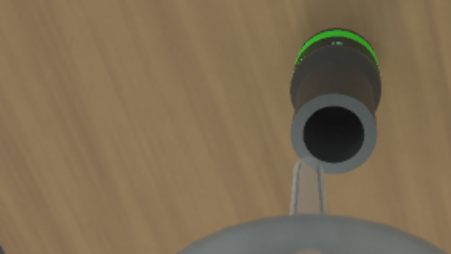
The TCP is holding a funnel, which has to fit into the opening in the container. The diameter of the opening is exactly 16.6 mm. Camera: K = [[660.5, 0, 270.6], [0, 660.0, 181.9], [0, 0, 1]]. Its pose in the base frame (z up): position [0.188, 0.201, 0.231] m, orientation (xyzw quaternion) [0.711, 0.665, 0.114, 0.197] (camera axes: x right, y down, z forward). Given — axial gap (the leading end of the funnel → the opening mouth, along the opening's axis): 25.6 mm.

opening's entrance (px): (333, 135)
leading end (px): (308, 169)
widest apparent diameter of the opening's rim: 62 px
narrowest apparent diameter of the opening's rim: 57 px
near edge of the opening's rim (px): (336, 106)
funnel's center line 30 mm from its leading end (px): (308, 231)
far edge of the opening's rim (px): (331, 163)
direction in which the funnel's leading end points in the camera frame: [0.05, -0.41, 0.91]
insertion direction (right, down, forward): [0.10, -0.43, 0.90]
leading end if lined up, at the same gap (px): (331, 175)
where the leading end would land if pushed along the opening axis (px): (313, 130)
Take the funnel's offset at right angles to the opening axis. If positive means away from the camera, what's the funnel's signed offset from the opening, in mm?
-1 mm
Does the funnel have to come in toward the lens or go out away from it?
out
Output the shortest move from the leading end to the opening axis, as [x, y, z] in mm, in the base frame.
[1.7, 5.5, 0.0]
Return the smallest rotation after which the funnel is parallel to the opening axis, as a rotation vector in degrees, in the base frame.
[3, 1, 0]
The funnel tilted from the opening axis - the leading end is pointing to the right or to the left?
left
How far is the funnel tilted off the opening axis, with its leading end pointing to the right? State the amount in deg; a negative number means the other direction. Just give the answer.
-3
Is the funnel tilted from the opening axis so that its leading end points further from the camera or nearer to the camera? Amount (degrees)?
further, 1°
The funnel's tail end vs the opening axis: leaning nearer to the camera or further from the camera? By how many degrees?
nearer, 1°
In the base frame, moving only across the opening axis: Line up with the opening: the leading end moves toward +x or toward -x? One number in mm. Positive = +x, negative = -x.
2
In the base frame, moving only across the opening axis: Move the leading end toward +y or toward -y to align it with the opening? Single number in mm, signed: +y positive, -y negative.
5
